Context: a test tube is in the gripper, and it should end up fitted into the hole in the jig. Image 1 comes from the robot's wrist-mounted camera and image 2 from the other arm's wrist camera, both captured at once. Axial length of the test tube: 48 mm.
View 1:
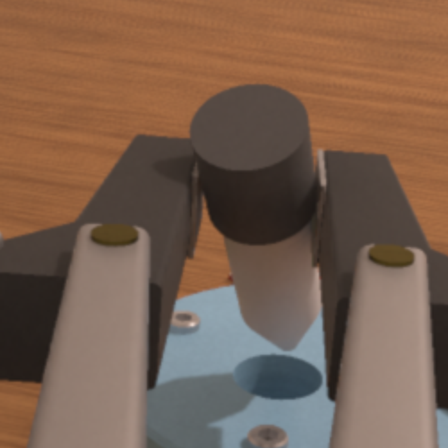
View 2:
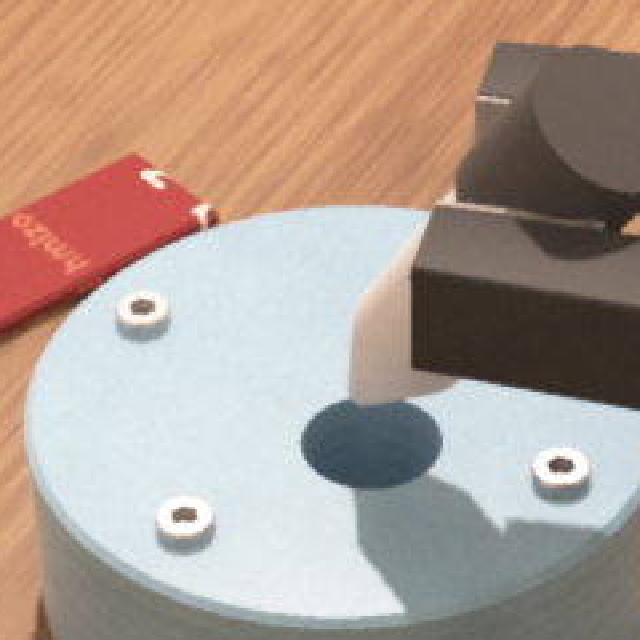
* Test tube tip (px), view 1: (288, 343)
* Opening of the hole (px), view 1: (278, 376)
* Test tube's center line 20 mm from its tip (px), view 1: (274, 265)
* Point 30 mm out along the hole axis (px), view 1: (295, 192)
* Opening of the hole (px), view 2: (371, 441)
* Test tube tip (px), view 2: (361, 392)
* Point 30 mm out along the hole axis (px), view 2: (366, 191)
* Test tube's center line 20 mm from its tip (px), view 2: (455, 288)
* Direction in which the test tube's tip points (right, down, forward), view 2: [-0.40, 0.40, 0.82]
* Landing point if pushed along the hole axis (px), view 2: (362, 433)
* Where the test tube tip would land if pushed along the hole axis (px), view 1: (285, 372)
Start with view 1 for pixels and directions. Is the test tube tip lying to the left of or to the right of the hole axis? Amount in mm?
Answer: 1 mm right
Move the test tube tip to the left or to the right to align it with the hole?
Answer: Left
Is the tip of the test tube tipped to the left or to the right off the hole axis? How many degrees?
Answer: 9 degrees right
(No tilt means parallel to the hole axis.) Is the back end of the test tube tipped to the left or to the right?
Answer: left
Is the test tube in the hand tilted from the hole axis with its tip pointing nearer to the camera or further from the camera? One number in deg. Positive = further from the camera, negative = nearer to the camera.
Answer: 31
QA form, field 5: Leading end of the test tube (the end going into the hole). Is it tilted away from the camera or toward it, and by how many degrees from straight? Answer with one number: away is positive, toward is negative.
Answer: 31°
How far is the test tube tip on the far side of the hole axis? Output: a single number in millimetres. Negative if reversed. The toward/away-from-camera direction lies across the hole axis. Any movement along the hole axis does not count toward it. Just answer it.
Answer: 1
